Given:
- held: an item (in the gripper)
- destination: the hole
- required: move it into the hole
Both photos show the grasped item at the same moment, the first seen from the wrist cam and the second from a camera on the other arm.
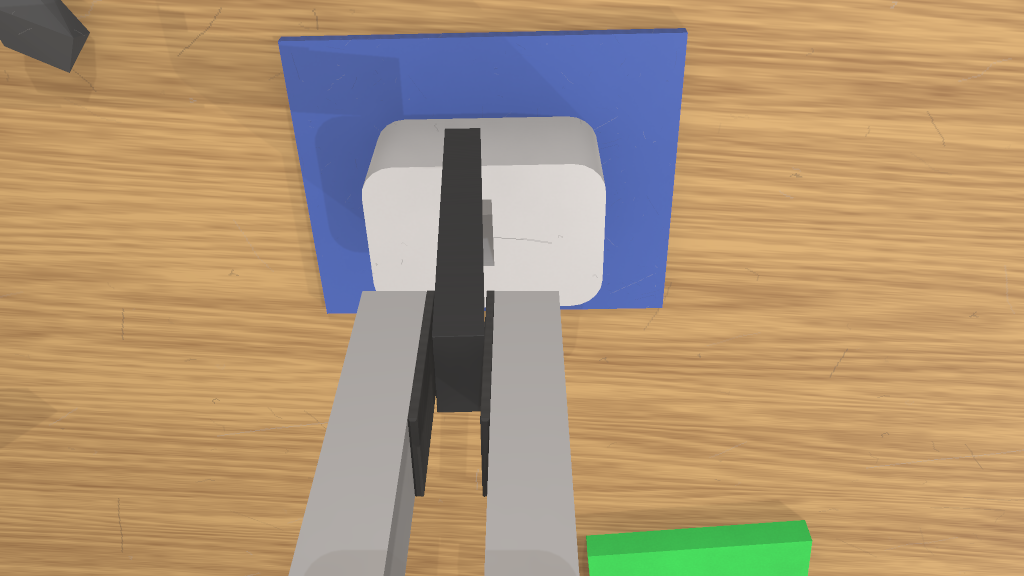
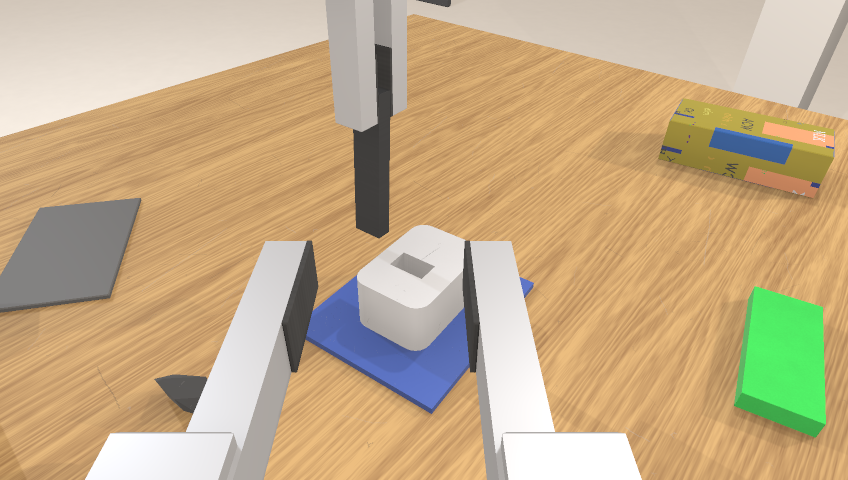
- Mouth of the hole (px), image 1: (469, 233)
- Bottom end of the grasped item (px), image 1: (463, 159)
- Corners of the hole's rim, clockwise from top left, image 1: (443, 200), (491, 199), (494, 265), (448, 266)
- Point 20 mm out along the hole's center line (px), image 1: (465, 274)
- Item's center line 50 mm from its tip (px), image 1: (461, 275)
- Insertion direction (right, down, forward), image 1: [0.00, -0.57, 0.82]
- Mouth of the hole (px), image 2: (412, 265)
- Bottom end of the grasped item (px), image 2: (372, 230)
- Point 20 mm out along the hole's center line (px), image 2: (412, 235)
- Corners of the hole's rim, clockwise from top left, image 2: (389, 264), (403, 252), (435, 266), (421, 279)
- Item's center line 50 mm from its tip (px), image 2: (371, 146)
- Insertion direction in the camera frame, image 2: [-0.02, 0.80, 0.60]
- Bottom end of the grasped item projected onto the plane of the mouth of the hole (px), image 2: (373, 246)
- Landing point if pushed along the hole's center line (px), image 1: (466, 139)
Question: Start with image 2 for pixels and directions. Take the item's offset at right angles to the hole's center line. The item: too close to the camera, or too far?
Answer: Too far
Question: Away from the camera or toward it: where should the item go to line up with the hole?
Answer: Toward it
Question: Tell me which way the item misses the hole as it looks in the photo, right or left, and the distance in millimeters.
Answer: Left, 21.3 millimeters
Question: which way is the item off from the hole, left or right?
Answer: left
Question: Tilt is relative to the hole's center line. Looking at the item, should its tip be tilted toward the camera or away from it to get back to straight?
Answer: away
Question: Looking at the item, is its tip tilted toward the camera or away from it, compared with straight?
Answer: toward
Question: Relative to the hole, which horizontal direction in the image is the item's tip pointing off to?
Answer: Left
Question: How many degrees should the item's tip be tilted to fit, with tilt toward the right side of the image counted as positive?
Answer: 2°
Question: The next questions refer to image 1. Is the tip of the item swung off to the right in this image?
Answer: No.
